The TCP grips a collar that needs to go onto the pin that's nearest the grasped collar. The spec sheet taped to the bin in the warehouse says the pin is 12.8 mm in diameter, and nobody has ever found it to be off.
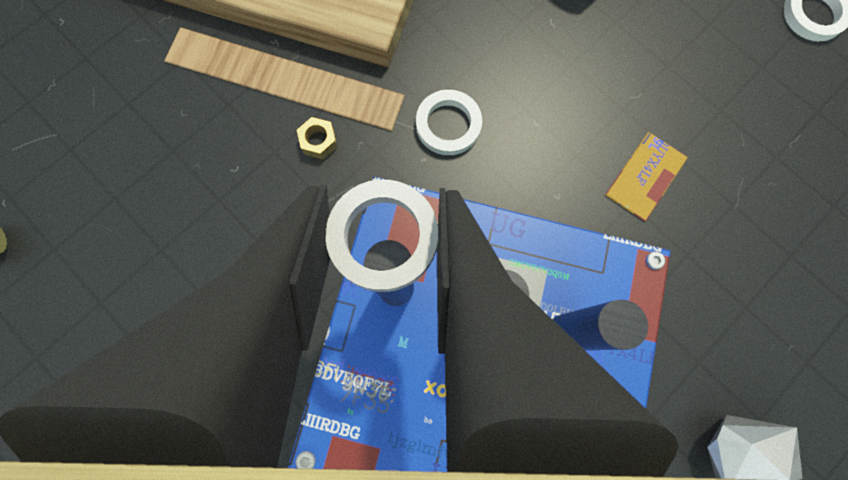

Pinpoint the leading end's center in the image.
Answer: [383, 237]
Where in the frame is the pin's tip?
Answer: [388, 263]
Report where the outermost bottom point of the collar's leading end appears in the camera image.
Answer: [382, 291]
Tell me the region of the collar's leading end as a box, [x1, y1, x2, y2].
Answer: [330, 186, 437, 291]
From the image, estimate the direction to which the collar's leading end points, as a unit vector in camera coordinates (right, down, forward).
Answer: [0.01, 0.22, 0.97]
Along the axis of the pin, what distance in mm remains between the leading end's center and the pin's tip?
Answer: Hard to tell from nearly end-on: about 4 to 18 mm. A look from the side would settle it.
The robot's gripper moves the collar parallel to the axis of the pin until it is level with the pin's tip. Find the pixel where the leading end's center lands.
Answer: [387, 250]
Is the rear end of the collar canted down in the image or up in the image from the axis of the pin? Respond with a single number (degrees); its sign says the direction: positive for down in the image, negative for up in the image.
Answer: 0
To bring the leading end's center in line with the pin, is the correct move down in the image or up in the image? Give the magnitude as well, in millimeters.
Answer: down, 3.6 mm
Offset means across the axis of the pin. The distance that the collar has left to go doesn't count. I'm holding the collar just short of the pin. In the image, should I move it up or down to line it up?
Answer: down
